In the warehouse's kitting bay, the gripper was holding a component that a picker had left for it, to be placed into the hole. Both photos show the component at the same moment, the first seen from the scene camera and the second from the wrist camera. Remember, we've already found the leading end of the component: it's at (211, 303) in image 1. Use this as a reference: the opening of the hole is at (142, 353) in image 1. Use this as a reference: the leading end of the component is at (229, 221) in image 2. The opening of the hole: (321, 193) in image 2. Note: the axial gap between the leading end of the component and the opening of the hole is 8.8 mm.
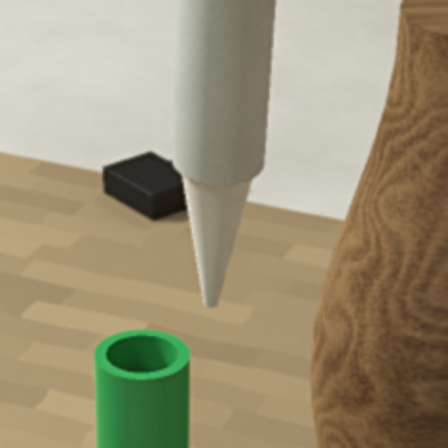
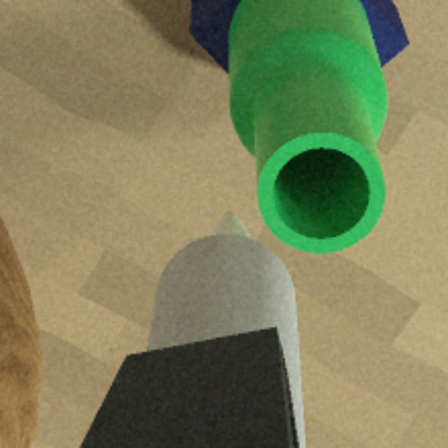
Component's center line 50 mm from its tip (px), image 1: (225, 27)
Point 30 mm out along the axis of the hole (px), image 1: (140, 190)
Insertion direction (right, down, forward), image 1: [-0.05, 0.86, 0.51]
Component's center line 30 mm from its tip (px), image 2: (225, 311)
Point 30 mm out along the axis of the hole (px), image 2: (336, 300)
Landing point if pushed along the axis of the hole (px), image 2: (229, 193)
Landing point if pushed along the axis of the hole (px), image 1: (210, 349)
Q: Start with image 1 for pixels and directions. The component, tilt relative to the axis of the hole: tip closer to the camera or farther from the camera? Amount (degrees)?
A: Farther, 5.4 degrees
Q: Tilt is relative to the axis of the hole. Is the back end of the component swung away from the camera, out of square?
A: No
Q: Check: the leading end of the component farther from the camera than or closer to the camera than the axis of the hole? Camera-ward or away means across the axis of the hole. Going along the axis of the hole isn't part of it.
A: Farther
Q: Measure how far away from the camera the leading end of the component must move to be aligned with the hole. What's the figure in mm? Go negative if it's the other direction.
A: -1.4
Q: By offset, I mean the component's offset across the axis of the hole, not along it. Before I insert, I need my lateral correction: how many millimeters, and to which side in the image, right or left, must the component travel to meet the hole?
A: 11.3 mm, left
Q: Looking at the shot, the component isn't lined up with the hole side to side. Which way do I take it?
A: Left
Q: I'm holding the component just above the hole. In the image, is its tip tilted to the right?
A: No
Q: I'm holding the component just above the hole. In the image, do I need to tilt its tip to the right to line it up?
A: Yes
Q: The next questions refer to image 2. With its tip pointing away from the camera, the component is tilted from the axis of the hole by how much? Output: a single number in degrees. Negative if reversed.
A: +5.6
